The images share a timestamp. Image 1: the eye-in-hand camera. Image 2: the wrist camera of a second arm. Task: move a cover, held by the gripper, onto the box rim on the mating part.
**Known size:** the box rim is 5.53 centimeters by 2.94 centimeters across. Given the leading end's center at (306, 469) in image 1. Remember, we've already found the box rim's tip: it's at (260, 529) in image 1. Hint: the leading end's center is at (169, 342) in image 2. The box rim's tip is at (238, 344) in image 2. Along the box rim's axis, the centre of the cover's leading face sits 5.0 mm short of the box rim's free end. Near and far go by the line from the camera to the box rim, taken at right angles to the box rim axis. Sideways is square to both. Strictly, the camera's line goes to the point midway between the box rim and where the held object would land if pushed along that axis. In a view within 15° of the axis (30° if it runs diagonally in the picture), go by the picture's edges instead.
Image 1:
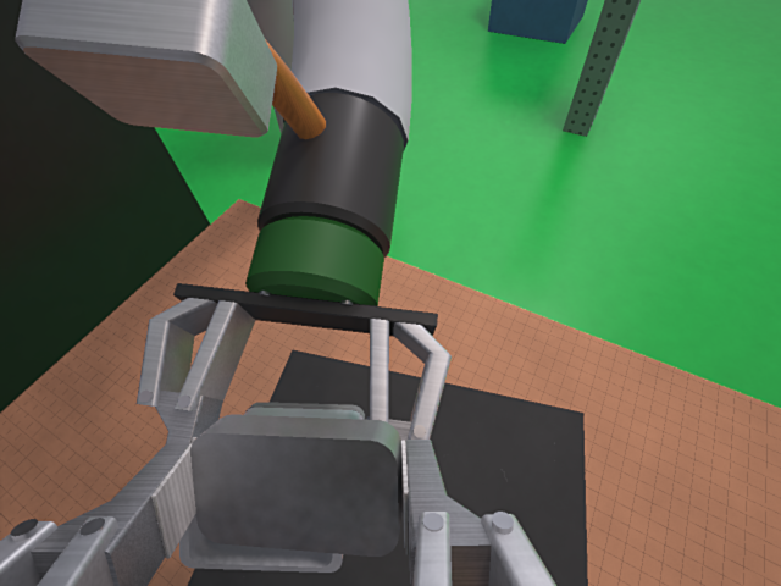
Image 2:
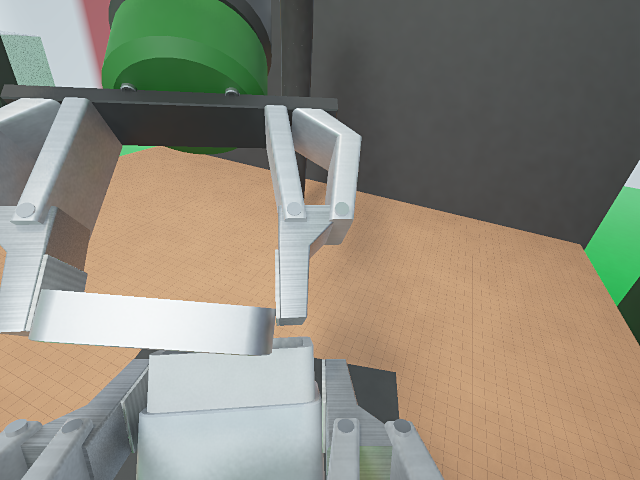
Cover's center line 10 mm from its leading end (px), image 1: (295, 489)
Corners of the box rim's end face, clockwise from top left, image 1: (177, 485), (343, 490), (341, 573), (179, 567)
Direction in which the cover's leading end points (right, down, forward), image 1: [0.13, -0.14, 0.98]
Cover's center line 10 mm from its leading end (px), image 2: (175, 308)
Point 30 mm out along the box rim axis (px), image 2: (238, 265)
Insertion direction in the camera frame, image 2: [0.04, 0.99, -0.17]
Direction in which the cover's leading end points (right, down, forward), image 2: [-0.08, 0.97, -0.22]
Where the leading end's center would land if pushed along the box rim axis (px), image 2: (169, 360)
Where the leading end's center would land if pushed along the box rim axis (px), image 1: (309, 461)
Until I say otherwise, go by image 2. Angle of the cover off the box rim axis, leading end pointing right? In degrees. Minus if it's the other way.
-8
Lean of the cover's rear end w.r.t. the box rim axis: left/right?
Right
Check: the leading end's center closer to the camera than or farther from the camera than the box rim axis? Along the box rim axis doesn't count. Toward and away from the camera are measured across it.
Closer
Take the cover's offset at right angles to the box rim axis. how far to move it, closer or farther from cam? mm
farther, 19.9 mm
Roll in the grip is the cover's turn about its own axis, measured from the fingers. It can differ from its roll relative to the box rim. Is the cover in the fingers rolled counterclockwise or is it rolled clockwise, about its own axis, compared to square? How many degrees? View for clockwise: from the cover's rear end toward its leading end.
0 deg
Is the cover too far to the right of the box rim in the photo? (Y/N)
N
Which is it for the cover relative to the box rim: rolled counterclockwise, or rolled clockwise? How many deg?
3 deg counterclockwise
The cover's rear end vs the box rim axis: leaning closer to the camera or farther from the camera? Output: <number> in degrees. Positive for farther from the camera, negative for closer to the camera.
1
